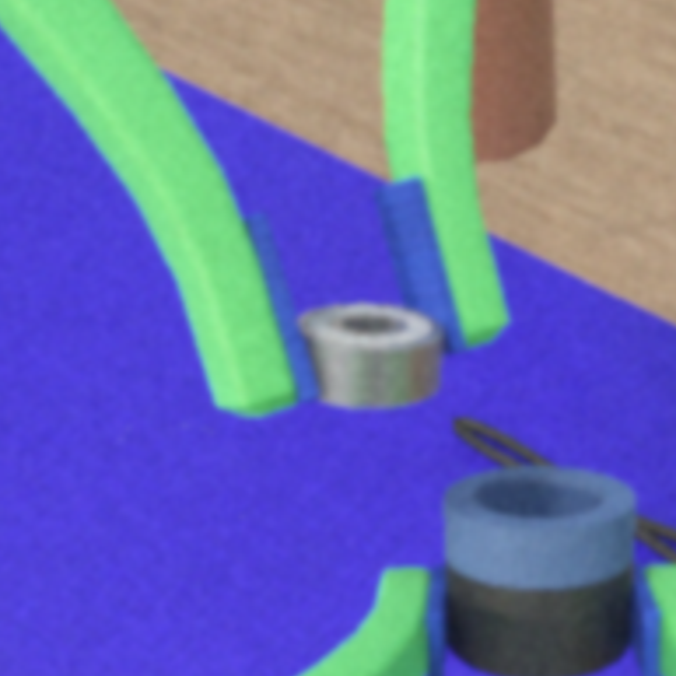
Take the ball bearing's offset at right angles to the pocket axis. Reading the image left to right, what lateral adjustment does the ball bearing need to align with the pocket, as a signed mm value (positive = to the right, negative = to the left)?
+24 mm
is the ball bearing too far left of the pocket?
yes
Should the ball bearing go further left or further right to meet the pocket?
right
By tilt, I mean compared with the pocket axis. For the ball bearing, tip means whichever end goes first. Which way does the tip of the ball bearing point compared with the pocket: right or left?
Left
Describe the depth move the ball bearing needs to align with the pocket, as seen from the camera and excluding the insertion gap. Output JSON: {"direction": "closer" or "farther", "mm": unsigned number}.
{"direction": "farther", "mm": 15}
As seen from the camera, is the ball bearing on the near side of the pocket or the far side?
near
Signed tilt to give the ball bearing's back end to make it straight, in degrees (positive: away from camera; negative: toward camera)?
+6°
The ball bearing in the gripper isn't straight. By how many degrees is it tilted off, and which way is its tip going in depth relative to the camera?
6°, tip away from the camera
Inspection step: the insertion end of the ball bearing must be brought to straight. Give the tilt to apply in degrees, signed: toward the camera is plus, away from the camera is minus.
6°
